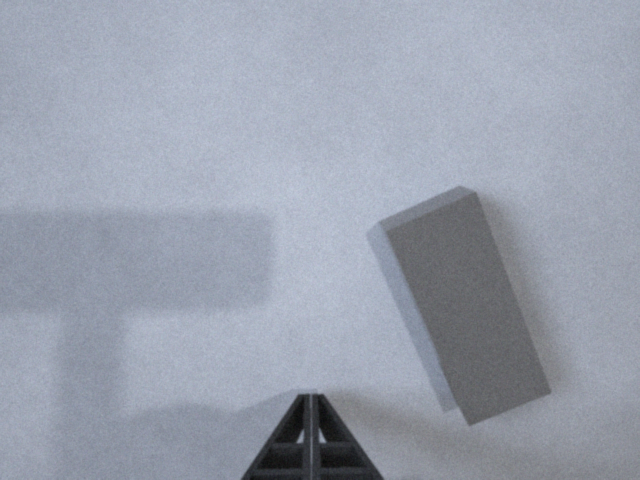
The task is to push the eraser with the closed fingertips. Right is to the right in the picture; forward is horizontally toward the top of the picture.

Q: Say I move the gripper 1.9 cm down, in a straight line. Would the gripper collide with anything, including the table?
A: Yes

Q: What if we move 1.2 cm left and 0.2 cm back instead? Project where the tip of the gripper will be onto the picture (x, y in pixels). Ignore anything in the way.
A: (268, 416)

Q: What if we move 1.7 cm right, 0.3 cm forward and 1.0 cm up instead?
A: (376, 419)

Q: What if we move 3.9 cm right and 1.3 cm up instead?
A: (461, 435)

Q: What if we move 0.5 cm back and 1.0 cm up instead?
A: (311, 447)
